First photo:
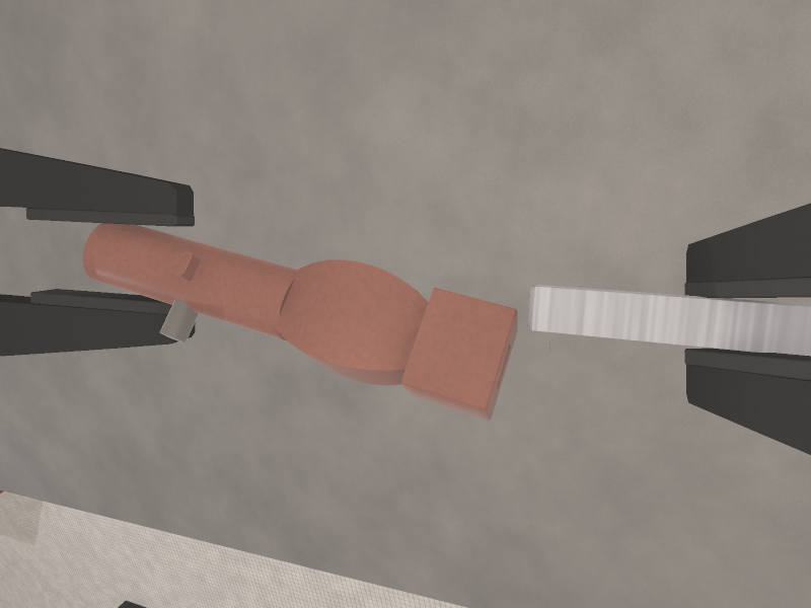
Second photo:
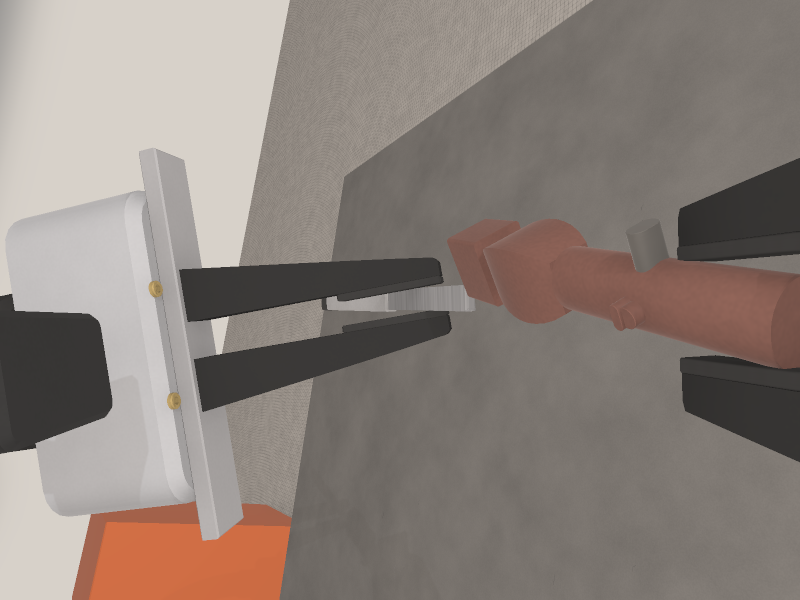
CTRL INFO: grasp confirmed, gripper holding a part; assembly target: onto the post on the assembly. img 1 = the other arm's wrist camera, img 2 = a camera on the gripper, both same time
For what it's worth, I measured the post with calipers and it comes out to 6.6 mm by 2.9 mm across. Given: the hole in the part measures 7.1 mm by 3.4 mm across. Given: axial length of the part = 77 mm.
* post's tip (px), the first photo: (529, 307)
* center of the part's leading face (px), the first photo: (503, 367)
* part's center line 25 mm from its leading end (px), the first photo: (355, 323)
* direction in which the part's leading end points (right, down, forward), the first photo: [0.93, 0.26, -0.27]
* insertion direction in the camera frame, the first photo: [0.95, 0.08, -0.31]
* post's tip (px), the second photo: (471, 297)
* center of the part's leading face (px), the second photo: (477, 258)
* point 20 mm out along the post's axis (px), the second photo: (518, 296)
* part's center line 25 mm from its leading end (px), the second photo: (539, 270)
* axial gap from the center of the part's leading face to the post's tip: 3.3 mm
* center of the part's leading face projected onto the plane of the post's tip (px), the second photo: (470, 259)
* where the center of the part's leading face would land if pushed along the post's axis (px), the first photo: (525, 369)
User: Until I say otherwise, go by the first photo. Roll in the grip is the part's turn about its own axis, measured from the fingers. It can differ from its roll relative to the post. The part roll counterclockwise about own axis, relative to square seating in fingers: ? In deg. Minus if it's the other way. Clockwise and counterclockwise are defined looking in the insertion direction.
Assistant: 26
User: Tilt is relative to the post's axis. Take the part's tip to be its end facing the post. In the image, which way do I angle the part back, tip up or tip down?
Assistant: Tip up
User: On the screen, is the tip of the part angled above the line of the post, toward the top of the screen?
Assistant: No
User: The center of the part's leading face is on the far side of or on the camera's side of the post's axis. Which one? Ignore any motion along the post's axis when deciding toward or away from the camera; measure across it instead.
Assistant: far side
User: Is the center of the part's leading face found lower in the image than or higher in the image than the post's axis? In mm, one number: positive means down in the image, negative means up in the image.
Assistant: 9.4
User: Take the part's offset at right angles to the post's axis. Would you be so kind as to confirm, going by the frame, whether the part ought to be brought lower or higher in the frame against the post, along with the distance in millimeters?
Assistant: Higher, 9.4 mm
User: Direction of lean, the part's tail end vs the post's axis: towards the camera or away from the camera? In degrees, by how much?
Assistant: 3° towards
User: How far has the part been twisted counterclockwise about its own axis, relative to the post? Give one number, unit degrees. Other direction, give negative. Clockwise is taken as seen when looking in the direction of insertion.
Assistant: 27
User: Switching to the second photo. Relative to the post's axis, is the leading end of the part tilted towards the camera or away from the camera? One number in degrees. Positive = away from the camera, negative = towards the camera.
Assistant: 1
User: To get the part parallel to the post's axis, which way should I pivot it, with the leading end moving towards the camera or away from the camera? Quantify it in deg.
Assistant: 1° towards
